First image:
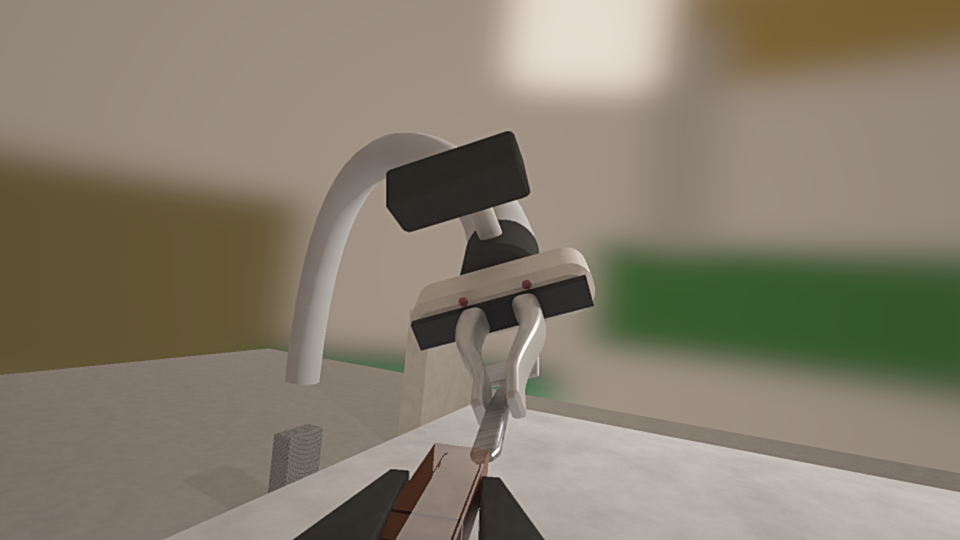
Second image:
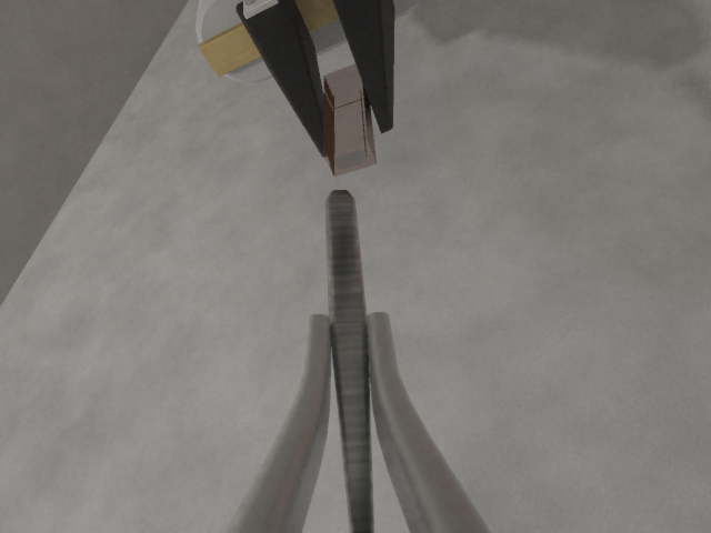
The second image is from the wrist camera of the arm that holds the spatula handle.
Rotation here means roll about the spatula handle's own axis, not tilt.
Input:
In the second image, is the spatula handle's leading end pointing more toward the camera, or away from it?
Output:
away

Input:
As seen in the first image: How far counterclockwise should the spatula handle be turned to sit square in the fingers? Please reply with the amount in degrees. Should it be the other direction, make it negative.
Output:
0
